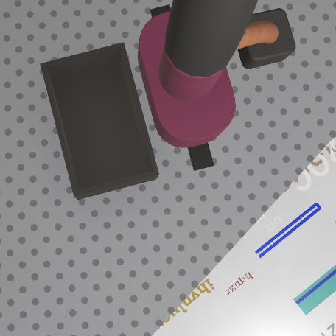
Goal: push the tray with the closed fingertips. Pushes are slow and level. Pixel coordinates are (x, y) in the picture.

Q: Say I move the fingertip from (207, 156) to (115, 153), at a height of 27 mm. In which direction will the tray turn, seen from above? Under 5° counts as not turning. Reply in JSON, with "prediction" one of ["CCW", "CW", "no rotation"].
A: {"prediction": "CW"}
